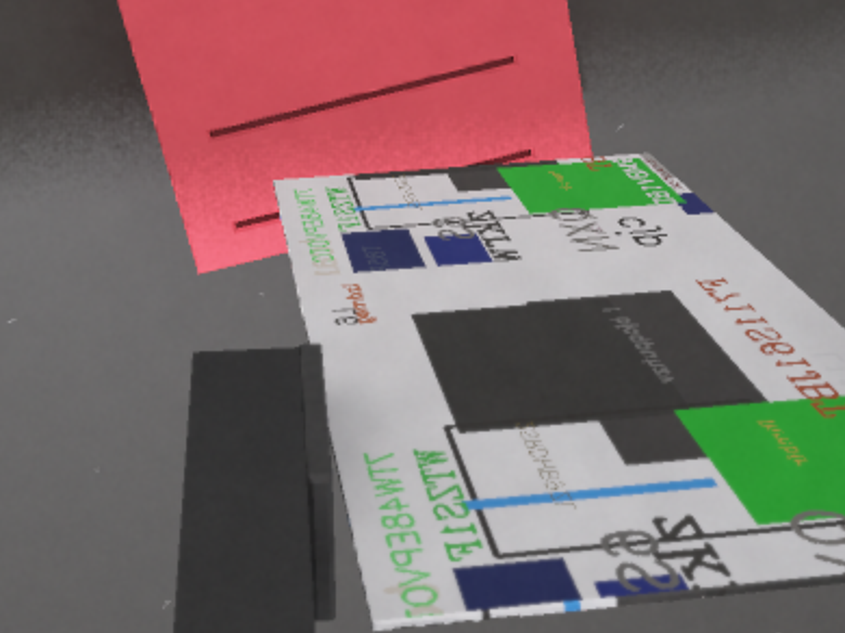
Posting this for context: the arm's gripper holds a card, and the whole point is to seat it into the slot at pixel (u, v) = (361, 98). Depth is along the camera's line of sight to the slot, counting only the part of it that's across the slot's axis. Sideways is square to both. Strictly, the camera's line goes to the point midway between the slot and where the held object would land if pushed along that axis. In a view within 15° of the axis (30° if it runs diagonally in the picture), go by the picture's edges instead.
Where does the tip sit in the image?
(462, 168)

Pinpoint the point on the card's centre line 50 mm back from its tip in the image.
(578, 344)

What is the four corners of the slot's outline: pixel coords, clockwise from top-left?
(215, 131), (508, 58), (509, 65), (217, 137)

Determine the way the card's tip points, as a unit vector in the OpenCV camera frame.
[-0.09, -0.32, 0.94]

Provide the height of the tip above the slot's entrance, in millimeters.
39 mm

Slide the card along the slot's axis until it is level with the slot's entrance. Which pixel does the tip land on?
(417, 85)

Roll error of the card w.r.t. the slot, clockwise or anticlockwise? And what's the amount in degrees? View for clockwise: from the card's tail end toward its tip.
clockwise, 11°

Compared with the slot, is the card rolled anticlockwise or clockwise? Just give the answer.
clockwise

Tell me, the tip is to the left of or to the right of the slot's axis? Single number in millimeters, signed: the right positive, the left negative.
10

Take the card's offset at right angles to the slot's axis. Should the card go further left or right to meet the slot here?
left

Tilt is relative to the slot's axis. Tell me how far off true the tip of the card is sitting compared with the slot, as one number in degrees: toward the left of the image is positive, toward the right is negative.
2°

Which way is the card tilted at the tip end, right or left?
Left
